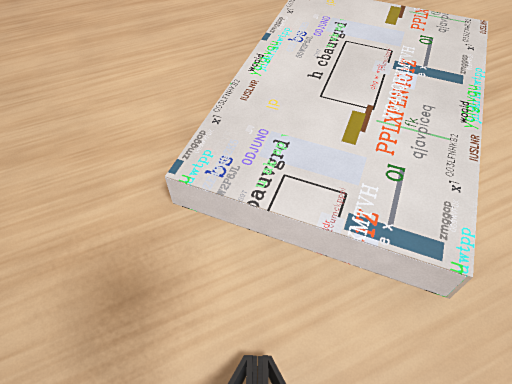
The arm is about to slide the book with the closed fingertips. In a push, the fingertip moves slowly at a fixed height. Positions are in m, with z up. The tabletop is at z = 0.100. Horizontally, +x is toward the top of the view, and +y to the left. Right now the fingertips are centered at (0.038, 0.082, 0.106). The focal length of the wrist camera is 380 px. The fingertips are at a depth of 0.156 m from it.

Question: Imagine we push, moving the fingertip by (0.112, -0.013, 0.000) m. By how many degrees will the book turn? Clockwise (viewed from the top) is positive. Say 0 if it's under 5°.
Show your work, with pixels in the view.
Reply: The push goes from (257, 362) to (279, 159).
In the view, it goes mostly up.
The center of mass is at (353, 99). Projected to the push's height, it's at (351, 106).
The push's line passes left of the center of mass.
Pushing up, left of the center of mass, turns it clockwise.
Answer: 9

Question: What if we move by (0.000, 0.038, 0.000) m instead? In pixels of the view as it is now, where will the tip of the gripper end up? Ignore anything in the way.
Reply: (165, 362)

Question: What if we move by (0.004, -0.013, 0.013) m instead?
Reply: (292, 343)
